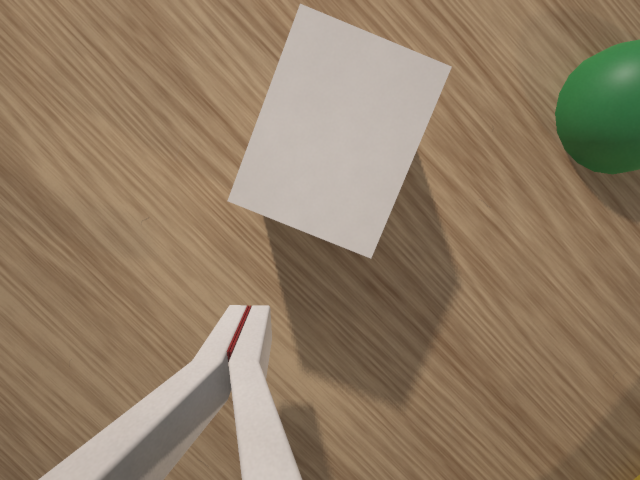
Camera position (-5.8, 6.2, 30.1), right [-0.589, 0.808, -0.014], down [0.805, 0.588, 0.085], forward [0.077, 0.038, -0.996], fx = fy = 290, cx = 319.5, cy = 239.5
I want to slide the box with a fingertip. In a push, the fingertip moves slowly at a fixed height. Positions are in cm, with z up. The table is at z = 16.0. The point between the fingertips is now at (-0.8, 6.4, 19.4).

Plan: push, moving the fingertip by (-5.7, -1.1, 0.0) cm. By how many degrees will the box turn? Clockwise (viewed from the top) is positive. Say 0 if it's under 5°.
0
